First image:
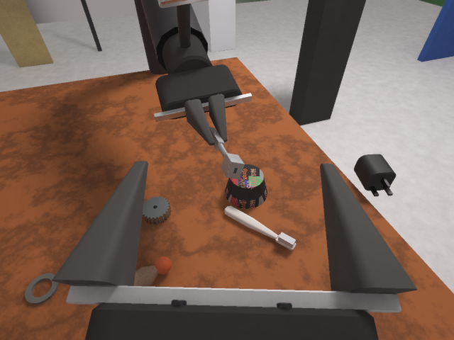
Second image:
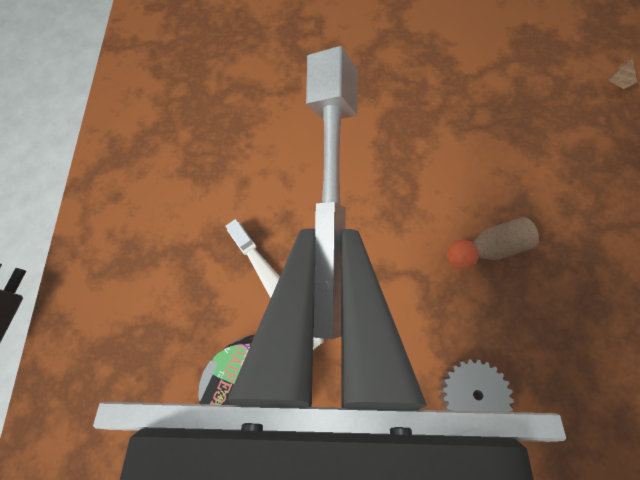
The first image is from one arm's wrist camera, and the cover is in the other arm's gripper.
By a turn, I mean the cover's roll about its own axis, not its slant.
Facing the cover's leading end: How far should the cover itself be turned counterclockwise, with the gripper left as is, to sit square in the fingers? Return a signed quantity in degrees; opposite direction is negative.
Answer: 25.0

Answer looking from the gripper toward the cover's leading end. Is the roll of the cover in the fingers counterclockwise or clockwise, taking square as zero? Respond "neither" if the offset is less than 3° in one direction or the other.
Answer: counterclockwise

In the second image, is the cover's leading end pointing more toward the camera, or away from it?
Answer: away
